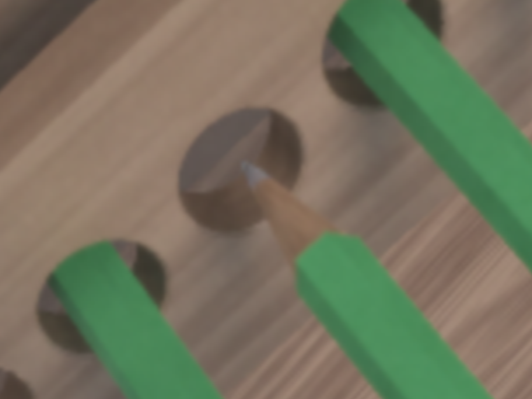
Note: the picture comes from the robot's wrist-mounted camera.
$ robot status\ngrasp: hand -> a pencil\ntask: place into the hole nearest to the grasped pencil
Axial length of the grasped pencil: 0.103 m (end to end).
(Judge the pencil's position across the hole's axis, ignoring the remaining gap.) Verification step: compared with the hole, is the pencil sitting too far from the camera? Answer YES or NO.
NO

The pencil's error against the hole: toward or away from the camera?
Toward

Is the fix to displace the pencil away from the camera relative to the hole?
Yes
